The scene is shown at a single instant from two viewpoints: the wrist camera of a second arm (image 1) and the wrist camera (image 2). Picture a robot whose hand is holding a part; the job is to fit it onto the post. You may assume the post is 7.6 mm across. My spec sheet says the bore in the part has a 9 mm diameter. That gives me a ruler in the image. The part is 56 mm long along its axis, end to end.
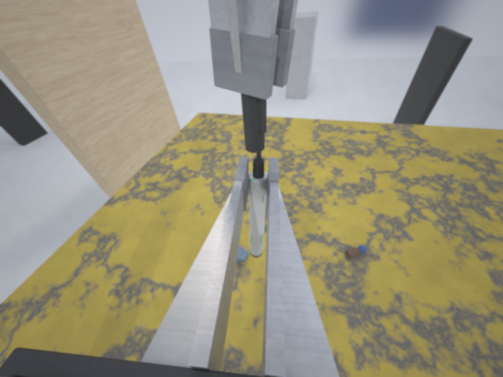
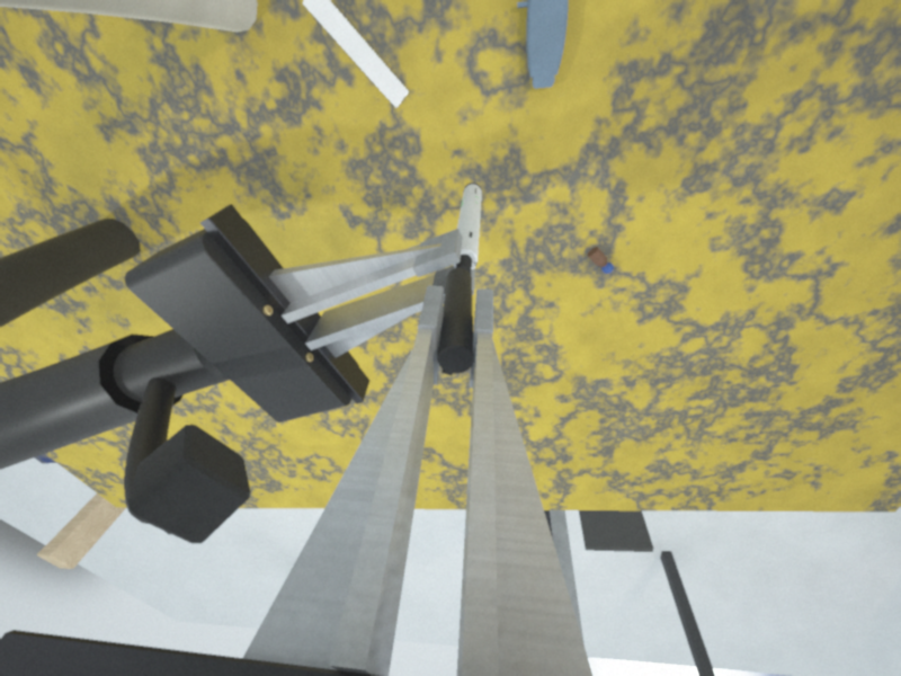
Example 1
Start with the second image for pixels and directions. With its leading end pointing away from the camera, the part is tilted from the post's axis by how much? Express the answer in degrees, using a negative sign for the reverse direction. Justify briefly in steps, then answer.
If it were straight, the part would be seen about 31° from end-on
It's seen about 26° from end-on
Its tail end leans 31 - 26 = 5° toward the camera, so its leading end points away from the camera
Answer: +5

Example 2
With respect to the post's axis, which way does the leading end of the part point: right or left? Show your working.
Leading end at [459, 279]
50 mm back along its center line: [456, 348]
If it were straight, that would be at [448, 357]
The difference has a component of 6.2 px right
At about 3.09 px/mm, that's 6.2 / 3.09 = 2.0 mm
Its tail end leans asin(2.0 / 50) = 2° that way, so its leading end points left
Answer: Left

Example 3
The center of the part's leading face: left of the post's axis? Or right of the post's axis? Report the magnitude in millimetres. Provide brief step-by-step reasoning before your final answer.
Leading end at [459, 279], post at [462, 281]
Gap along the axis ≈ 1.3 mm
Pushed straight on, it lands at [459, 277]
Its miss has a component of 3.1 px left
Scale that way ≈ 2.28 px/mm
Offset = 3.1 / 2.28 = 1.4 mm
Answer: Left, 1.4 mm

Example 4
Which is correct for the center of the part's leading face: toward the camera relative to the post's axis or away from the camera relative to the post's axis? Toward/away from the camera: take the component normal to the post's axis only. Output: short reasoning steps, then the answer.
The second image: leading end at [459, 279], post at [462, 281]
The first image: leading end at [255, 148], post at [258, 150]
Let g be the gap along the axis, d the offset away from the second image's camera, and s the offset to the right in the second image
s ≈ -1.4 mm
In the second image it looks -0.9 mm out along the axis: 0.52 g + 0.86 d + 0.01 s = -0.9
In the first image it looks 1.0 mm out along the axis: 0.83 g - 0.29 d + 0.48 s = 1.0
Solving: g = 1.4 mm, d = -1.9 mm
Answer: Toward
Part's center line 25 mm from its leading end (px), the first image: [252, 102]
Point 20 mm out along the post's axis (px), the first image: [259, 116]
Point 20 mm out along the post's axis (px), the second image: [458, 307]
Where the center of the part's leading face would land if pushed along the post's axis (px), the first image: [255, 150]

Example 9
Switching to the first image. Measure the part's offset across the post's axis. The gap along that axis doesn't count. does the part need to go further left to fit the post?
no

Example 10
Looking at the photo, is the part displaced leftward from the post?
Yes
